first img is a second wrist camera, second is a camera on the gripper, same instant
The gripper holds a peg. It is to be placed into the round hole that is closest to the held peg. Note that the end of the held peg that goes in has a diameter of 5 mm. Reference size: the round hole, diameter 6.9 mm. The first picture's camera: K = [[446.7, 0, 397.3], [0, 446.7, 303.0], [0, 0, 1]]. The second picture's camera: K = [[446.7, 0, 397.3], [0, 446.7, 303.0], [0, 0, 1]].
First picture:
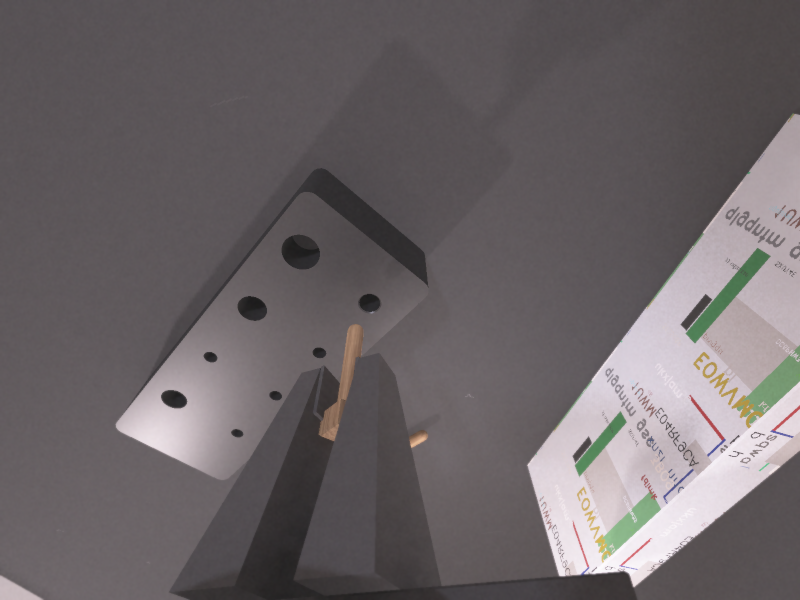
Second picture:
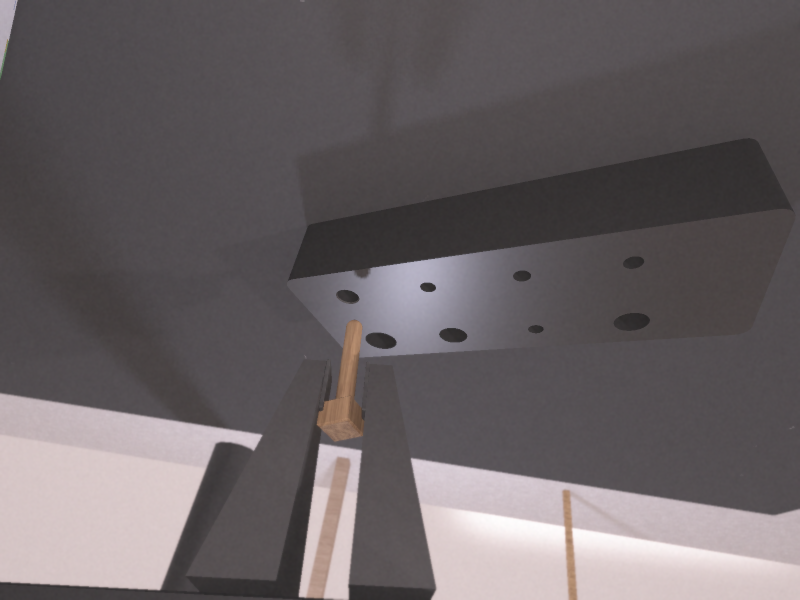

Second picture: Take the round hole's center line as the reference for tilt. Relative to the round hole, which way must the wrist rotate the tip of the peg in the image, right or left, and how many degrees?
Right, 4.2 degrees

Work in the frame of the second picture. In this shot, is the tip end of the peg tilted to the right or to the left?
It's tilted to the left.

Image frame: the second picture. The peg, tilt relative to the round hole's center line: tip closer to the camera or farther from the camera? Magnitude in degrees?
farther, 11.9°

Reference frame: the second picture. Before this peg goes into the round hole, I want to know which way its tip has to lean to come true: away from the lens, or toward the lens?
Toward the lens

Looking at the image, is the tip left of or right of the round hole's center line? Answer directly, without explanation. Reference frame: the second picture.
right

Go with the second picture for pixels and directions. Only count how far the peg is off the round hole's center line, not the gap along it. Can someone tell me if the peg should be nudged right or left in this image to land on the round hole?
It should be nudged left.

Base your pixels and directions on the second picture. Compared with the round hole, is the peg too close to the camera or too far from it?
Too close

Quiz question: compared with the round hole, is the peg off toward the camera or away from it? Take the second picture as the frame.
Toward it

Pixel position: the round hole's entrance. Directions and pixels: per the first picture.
(369, 303)

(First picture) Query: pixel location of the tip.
(356, 326)

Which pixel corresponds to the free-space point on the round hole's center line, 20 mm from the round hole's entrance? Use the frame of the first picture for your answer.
(365, 340)

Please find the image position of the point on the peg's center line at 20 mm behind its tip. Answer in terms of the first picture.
(349, 378)

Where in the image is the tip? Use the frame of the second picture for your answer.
(355, 322)

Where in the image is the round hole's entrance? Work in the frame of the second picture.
(347, 296)

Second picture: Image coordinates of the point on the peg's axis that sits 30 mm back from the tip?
(343, 405)

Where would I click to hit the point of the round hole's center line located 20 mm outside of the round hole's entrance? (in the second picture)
(333, 350)

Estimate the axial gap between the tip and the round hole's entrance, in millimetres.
9.4 mm

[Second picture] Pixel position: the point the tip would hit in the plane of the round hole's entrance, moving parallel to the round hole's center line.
(360, 297)

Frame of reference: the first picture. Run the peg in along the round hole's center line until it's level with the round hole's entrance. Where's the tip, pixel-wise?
(358, 309)

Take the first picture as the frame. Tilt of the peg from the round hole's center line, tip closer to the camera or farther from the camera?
closer
